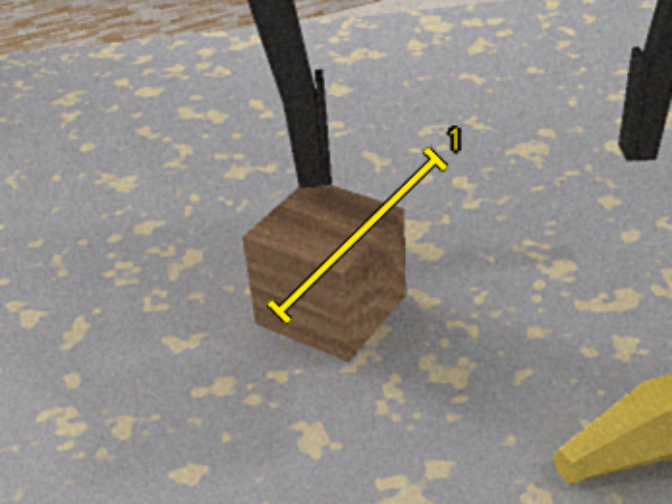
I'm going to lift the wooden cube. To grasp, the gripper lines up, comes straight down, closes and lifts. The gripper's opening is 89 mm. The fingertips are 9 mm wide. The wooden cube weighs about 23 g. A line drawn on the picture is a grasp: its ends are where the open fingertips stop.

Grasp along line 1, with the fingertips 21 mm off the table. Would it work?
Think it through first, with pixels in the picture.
Open fingertips: [279, 311] and [435, 159]
Way in: clear.
The fingers overlap it by 13 mm from their tips.
Width at the pads: 33 mm
Once gripped, the pads press on it head-on.
Weight: about 23 g
Center of mass: [328, 267], 2 mm horizontally from the middle of where it's gripped
The pads can hold that.
Answer: Yes
